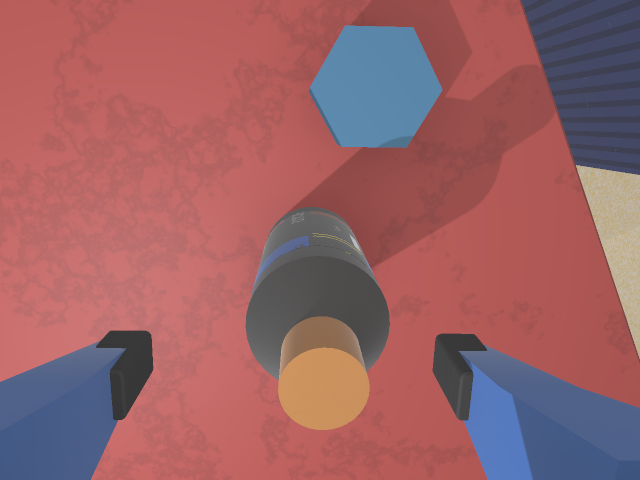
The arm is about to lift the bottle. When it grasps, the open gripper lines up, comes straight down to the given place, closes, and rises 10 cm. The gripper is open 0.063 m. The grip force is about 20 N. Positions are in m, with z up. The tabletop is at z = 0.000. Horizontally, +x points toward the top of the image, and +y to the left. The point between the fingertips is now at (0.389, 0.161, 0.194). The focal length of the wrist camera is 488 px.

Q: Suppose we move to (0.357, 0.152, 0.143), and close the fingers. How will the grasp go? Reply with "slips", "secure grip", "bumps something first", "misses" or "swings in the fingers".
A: secure grip

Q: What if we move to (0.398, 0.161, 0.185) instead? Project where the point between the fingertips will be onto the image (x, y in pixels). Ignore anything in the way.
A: (295, 301)
